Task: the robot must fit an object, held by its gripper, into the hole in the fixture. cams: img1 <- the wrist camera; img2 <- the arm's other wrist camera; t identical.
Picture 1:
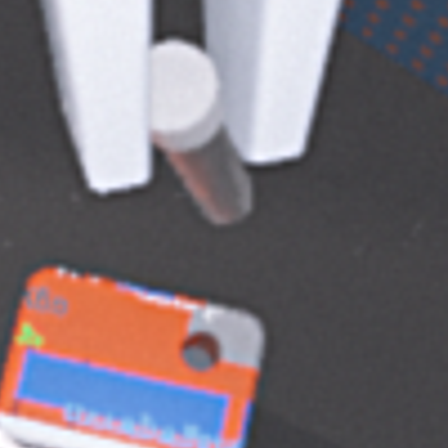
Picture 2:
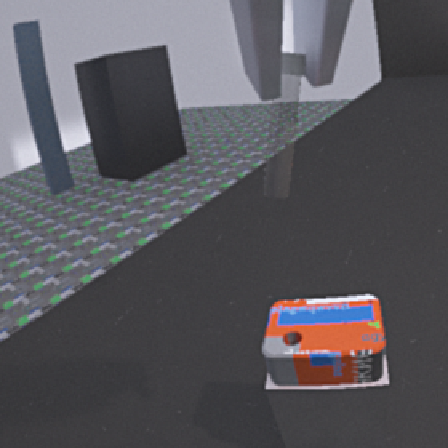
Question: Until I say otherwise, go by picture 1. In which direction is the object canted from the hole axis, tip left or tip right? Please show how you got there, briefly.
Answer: Tip at [226, 198]
30 mm back along its center line: [192, 132]
If it were straight, that would be at [256, 117]
The difference has a component of 62.5 px left
At about 8.42 px/mm, that's 62.5 / 8.42 = 7.4 mm
Its tail end leans asin(7.4 / 30) = 14° that way, so its tip points right
So: right
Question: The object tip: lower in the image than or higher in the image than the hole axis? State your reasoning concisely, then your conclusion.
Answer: Tip at [226, 198], hole at [201, 351]
Gap along the axis ≈ 75.0 mm
Pushed straight in, it lands at [185, 309]
Its miss has a component of 41.6 px toward the top of the picture
Scale that way ≈ 4.55 px/mm
Offset = 41.6 / 4.55 = 9.1 mm
So: higher
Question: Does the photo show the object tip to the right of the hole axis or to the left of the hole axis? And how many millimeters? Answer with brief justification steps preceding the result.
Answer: Tip at [226, 198], hole at [201, 351]
Gap along the axis ≈ 75.0 mm
Pushed straight in, it lands at [185, 309]
Its miss has a component of 16.8 px left
Scale that way ≈ 4.62 px/mm
Offset = 16.8 / 4.62 = 3.6 mm
So: 3.6 mm left
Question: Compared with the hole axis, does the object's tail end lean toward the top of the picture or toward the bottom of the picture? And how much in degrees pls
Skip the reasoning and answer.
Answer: 3° down
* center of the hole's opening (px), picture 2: [292, 337]
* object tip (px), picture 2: [275, 195]
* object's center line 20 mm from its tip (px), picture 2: [281, 134]
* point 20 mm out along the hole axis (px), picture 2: [285, 306]
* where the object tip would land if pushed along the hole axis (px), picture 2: [303, 351]
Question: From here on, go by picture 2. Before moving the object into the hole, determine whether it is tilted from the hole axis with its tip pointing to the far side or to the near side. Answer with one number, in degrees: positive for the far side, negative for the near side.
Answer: -3
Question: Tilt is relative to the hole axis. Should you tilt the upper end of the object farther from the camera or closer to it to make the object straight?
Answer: closer
